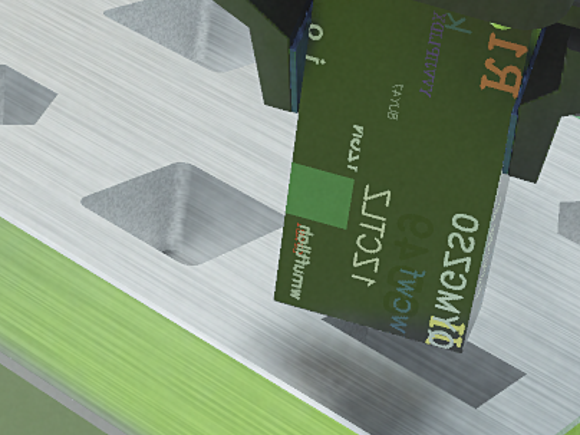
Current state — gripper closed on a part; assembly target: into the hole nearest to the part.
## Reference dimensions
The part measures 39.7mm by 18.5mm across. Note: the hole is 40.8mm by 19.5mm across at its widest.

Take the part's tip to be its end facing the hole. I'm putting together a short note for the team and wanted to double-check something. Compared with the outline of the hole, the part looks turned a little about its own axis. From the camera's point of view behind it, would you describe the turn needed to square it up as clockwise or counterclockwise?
Clockwise
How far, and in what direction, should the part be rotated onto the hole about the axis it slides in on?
22.3 degrees clockwise
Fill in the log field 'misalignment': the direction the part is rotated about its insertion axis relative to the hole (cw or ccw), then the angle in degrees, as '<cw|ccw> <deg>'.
ccw 22.3
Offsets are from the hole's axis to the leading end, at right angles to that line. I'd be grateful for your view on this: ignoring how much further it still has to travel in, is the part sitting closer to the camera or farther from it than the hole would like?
closer
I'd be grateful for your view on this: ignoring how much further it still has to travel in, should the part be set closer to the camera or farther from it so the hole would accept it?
farther
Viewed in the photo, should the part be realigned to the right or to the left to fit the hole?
Right
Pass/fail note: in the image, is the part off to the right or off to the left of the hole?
Off to the left
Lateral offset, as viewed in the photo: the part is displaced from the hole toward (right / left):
Left
